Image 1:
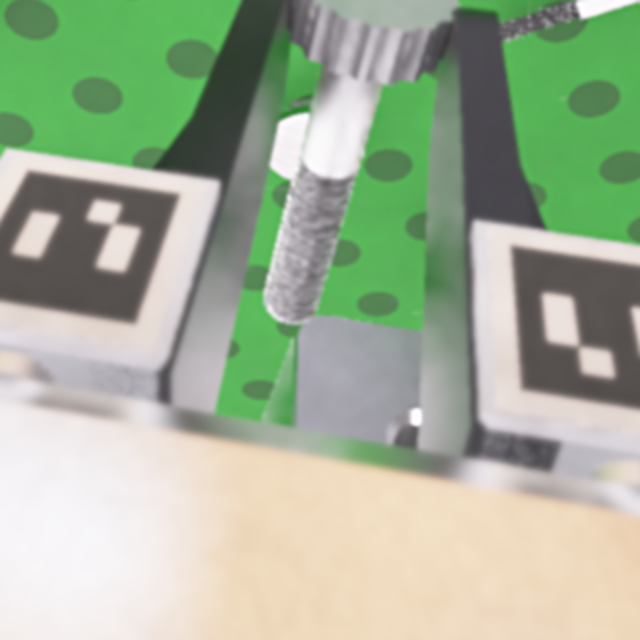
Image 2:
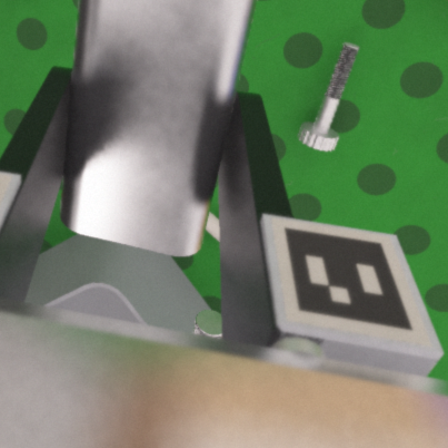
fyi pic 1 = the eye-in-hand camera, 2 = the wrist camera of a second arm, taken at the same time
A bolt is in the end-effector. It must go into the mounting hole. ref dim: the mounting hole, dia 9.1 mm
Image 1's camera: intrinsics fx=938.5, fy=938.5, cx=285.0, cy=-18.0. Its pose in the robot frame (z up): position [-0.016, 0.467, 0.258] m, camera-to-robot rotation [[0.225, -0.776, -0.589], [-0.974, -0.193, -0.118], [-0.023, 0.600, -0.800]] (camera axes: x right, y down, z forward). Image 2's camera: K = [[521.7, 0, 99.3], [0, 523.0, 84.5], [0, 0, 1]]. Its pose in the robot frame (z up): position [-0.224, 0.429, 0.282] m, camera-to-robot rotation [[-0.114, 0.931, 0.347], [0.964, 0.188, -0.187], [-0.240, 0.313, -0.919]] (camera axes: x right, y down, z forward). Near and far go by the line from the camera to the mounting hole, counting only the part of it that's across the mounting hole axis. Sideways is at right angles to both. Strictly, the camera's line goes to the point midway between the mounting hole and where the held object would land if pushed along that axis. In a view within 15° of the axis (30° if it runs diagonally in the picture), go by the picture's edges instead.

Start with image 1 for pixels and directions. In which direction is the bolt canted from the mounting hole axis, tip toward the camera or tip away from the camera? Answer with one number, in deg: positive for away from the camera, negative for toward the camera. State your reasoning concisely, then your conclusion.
If it were straight, the bolt would be seen about 39° from end-on
It's seen about 41° from end-on
Its back end leans 41 - 39 = 2° away from the camera, so its tip points toward the camera
Answer: -2

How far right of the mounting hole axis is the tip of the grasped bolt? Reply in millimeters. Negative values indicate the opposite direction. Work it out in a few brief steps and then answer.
Tip at x=290, y=302, mounting hole at x=423, y=445
Gap along the axis ≈ 26.6 mm
Pushed straight in, it lands at x=251, y=406
Its miss has a component of 172.6 px left
Scale that way ≈ 6.53 px/mm
Offset = 172.6 / 6.53 = 26.4 mm
Answer: -26.4

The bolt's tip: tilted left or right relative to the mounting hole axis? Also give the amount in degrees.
4° right
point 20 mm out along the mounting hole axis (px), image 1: x=464, y=373
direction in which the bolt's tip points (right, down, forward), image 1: [-0.18, 0.84, 0.51]
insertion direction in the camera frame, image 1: [-0.23, 0.81, 0.55]
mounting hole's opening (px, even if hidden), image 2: x=108, y=210
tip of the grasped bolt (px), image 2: x=211, y=322
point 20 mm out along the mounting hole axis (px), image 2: x=99, y=278
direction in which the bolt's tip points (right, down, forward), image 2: [0.04, -0.90, -0.42]
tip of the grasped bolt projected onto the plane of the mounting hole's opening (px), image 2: x=234, y=233
